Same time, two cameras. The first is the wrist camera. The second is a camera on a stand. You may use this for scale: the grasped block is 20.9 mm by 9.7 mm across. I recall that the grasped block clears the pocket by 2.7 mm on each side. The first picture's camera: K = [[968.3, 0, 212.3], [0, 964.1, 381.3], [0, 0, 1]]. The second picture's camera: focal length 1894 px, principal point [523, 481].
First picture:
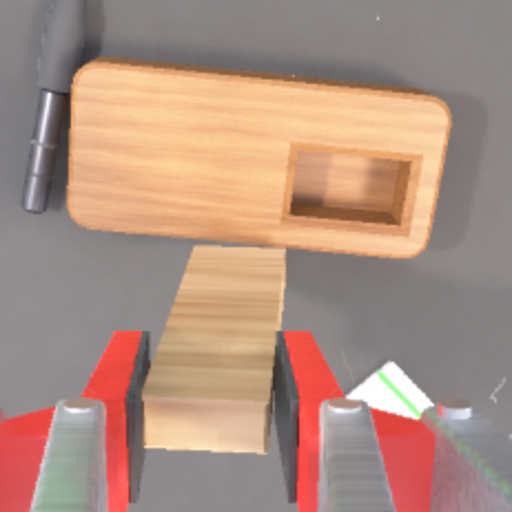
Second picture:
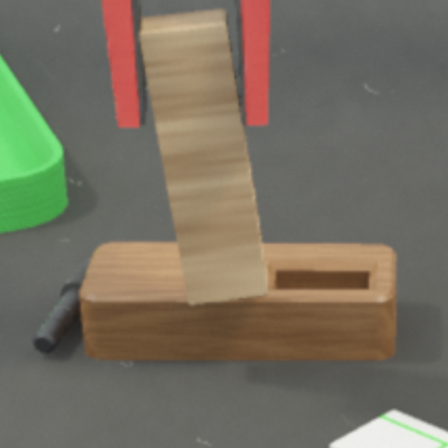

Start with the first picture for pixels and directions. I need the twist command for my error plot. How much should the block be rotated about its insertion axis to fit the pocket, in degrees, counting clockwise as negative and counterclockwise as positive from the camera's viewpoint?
-6°
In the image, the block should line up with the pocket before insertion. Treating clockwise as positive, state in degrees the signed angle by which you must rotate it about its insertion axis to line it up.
+6°
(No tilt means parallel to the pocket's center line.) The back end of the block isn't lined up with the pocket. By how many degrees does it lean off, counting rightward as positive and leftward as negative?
-5°
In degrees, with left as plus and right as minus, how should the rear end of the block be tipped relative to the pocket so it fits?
-5°
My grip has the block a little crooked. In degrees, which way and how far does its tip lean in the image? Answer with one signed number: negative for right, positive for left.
-5°
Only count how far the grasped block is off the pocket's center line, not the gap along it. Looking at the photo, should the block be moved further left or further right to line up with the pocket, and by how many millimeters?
Further right, 25.3 mm
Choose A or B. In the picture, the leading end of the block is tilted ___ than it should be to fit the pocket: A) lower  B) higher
B
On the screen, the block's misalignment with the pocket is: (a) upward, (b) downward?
(b) downward
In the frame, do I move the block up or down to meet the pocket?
up
